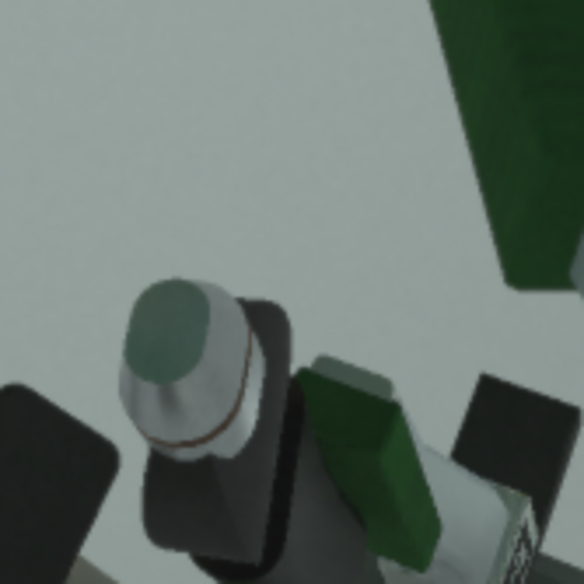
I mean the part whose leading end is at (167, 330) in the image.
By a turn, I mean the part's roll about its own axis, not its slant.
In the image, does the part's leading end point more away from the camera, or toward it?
toward
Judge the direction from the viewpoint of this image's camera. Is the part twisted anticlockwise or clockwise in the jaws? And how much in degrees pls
anticlockwise, 15 deg
